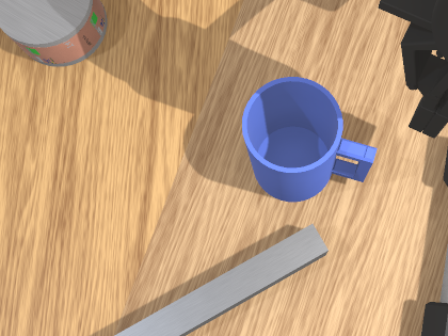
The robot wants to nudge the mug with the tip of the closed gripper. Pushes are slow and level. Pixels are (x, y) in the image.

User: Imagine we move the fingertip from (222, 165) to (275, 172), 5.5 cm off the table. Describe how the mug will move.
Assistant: It slides, and turns counterclockwise by about 25° (seen from above).
